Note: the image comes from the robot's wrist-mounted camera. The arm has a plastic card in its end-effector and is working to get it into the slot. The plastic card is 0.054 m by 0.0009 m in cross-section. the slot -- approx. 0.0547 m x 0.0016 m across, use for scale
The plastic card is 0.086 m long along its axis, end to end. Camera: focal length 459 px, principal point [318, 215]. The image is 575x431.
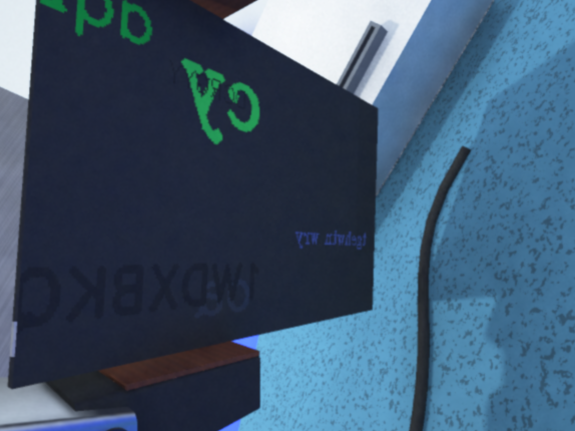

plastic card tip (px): [374, 207]
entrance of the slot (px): [329, 108]
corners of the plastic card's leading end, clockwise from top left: [375, 113], [378, 113], [373, 304], [370, 304]
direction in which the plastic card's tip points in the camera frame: [0.56, 0.07, 0.83]
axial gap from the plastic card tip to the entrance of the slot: 10.1 mm
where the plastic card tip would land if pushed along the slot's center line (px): [389, 210]
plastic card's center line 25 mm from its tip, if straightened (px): [326, 201]

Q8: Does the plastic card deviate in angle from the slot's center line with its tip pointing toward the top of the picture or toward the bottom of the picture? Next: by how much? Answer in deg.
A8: 1 deg down

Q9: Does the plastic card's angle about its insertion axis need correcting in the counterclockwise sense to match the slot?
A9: No.

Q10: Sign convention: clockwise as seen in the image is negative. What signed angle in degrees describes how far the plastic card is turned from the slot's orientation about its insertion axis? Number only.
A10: 33

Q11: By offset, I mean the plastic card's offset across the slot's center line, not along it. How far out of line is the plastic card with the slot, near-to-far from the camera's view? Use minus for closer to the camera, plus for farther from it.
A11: -30.7 mm

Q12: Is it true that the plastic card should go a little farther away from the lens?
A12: Yes

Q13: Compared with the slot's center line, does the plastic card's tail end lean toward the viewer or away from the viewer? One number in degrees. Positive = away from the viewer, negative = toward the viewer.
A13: 2
